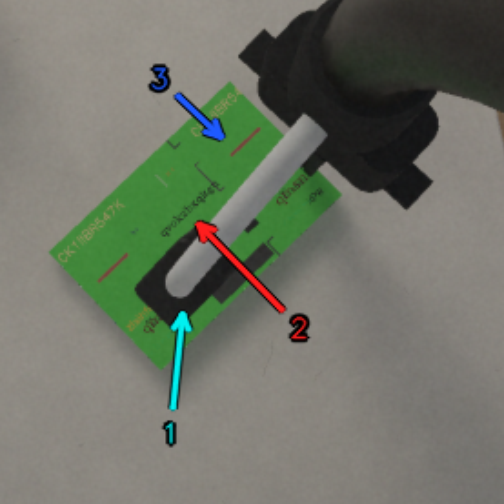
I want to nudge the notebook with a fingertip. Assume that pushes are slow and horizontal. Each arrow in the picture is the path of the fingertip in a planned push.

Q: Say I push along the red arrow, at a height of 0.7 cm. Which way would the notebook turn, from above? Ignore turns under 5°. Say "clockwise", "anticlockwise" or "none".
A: none
